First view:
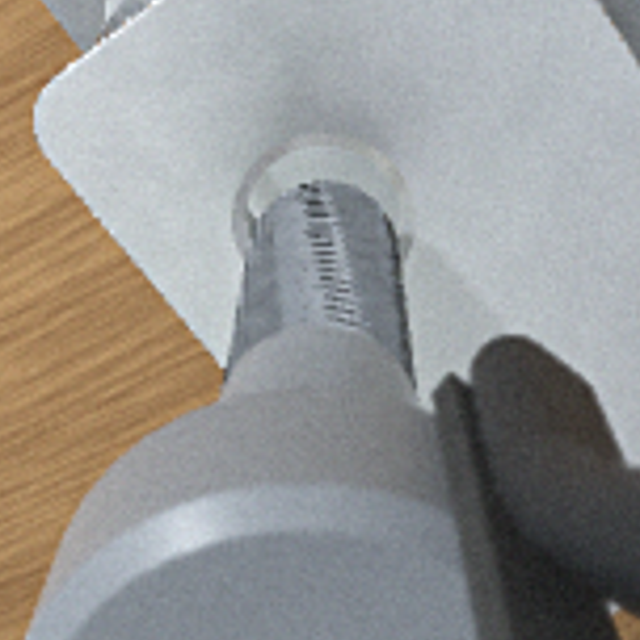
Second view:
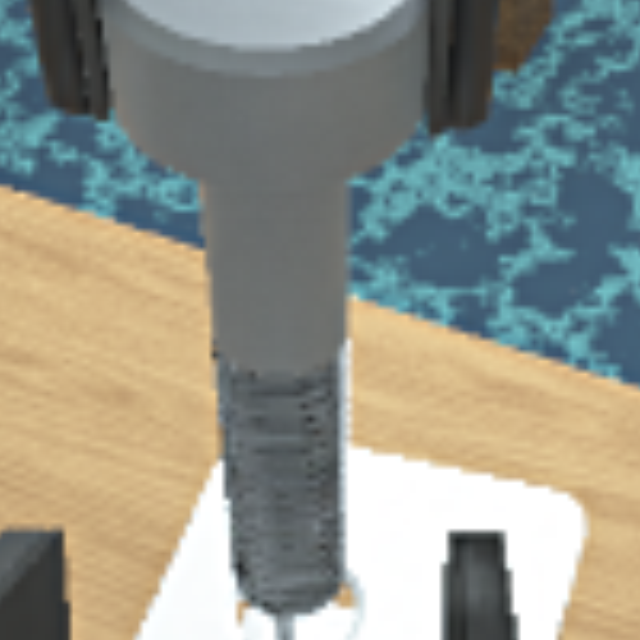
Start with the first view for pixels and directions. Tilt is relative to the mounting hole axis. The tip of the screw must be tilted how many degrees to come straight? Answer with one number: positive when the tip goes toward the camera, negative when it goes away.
+5°
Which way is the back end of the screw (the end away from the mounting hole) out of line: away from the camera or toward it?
Toward it
